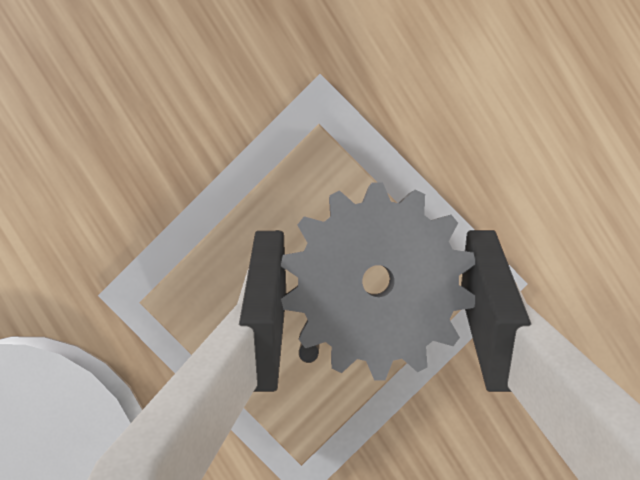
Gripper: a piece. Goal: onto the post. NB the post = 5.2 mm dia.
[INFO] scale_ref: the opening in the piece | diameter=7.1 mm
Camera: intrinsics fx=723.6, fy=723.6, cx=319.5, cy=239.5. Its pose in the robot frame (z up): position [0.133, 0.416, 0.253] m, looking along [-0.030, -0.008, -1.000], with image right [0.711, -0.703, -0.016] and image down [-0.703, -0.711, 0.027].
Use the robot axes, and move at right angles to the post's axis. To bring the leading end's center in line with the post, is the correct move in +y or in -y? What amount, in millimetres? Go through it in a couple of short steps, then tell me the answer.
Move right ≈ -16.1 mm, along [0.71, -0.70, 0.00]
Move down in the image ≈ 19.9 mm, along [-0.70, -0.71, 0.00]
y: -16.1 × -0.7 + 19.9 × -0.71 = -2.9 mm
Final answer: 2.9 mm -y
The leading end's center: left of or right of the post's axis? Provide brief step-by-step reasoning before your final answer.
Leading end at (374, 278), post at (308, 352)
Gap along the axis ≈ 11.0 mm
Pushed straight on, it lands at (371, 275)
Its miss has a component of 63.2 px right
Scale that way ≈ 3.92 px/mm
Offset = 63.2 / 3.92 = 16.1 mm
Final answer: Right
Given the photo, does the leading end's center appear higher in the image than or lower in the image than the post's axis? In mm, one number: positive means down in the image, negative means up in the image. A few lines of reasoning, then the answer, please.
Leading end at (374, 278), post at (308, 352)
Gap along the axis ≈ 11.0 mm
Pushed straight on, it lands at (371, 275)
Its miss has a component of 77.7 px up in the image
Scale that way ≈ 3.91 px/mm
Offset = 77.7 / 3.91 = 19.9 mm
Final answer: -19.9
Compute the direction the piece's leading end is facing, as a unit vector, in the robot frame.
[-0.04, -0.01, -1.00]
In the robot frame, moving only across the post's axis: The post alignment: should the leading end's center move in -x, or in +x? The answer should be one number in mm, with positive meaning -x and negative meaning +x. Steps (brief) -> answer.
Move right ≈ -16.1 mm, along [0.71, -0.70, 0.00]
Move down in the image ≈ 19.9 mm, along [-0.70, -0.71, 0.00]
x: -16.1 × 0.71 + 19.9 × -0.7 = -25.4 mm
Final answer: 25.4
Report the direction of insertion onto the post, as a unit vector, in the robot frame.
[0.00, 0.00, -1.00]
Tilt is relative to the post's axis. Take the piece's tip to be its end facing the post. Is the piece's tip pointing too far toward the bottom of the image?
Yes
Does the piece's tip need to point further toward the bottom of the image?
No
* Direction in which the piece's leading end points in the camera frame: [0.00, 0.01, 1.00]
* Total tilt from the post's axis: 2°
